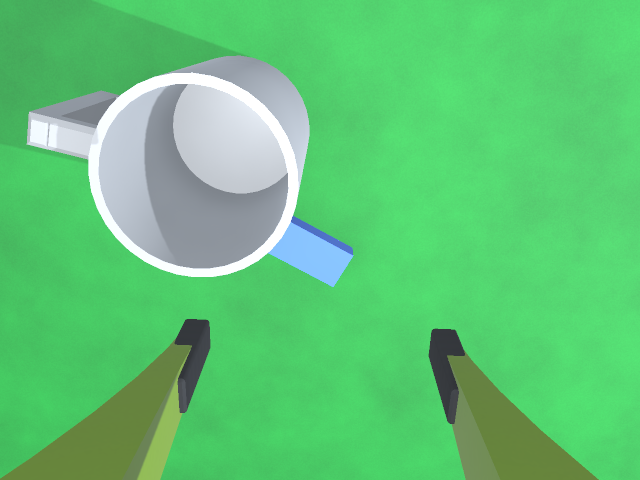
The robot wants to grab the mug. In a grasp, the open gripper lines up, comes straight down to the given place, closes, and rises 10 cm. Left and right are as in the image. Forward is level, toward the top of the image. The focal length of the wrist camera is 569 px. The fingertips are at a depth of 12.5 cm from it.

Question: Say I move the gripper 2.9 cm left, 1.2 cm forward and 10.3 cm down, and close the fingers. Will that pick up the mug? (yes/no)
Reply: yes

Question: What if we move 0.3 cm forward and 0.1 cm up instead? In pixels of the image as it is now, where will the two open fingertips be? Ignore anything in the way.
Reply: [208, 323] and [431, 331]

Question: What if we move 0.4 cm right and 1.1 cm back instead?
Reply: [229, 376] and [442, 384]
